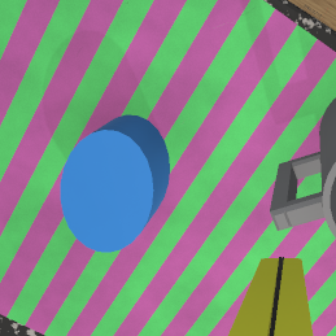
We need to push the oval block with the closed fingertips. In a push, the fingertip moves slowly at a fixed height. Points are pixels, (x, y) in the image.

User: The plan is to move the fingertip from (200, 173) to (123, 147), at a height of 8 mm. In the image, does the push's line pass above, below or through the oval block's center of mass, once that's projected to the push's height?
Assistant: Above it

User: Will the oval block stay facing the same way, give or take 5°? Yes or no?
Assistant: No
